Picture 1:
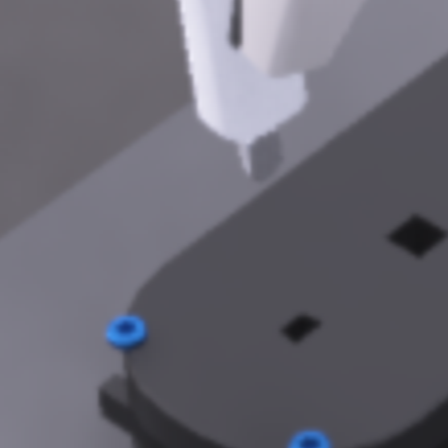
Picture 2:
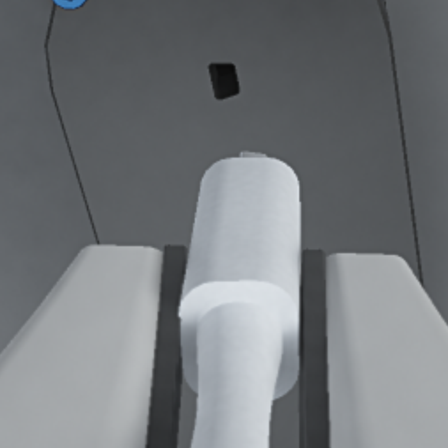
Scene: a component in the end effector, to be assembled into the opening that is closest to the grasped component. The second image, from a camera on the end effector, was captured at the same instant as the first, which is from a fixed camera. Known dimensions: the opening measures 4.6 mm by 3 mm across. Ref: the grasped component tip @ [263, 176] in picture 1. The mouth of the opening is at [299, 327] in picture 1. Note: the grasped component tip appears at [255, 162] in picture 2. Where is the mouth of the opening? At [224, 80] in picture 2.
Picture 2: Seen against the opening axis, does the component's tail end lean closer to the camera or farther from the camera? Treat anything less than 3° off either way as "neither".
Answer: closer
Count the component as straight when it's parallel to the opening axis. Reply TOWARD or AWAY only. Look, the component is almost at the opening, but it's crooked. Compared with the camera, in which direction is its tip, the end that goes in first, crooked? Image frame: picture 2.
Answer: AWAY
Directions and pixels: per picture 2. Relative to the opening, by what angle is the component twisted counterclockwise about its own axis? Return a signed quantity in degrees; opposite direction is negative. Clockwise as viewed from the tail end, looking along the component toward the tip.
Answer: -8
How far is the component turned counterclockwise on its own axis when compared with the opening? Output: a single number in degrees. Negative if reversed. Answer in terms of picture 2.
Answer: -8
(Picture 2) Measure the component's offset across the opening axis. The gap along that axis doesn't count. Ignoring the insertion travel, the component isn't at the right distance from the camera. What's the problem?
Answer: It's too close to the camera.
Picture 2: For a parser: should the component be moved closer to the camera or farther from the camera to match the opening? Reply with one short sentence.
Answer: It should be moved farther from the camera.
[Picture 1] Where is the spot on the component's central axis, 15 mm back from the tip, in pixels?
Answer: [248, 77]
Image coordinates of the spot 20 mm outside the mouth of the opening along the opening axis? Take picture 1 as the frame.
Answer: [291, 195]
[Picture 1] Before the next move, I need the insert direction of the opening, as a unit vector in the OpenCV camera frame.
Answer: [0.01, 0.74, 0.68]
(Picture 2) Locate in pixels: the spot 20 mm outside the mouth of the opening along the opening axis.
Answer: [217, 166]
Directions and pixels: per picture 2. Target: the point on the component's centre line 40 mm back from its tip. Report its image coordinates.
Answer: [235, 389]
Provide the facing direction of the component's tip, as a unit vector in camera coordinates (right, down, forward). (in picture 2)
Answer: [0.00, -0.51, 0.86]
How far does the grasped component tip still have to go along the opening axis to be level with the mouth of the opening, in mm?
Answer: 20.7 mm
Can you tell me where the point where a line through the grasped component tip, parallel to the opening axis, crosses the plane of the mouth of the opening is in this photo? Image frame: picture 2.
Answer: [258, 74]
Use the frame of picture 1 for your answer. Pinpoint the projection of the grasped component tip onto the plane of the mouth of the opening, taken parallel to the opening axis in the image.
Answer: [273, 312]
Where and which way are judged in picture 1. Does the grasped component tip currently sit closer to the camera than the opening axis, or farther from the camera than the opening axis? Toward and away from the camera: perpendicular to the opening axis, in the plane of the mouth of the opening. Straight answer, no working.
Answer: farther
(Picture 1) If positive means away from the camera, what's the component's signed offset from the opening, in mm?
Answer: +2.7 mm
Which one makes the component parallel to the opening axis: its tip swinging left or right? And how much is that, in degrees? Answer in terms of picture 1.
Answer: left, 3°
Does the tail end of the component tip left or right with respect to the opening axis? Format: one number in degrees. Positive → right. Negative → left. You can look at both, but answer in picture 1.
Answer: -3
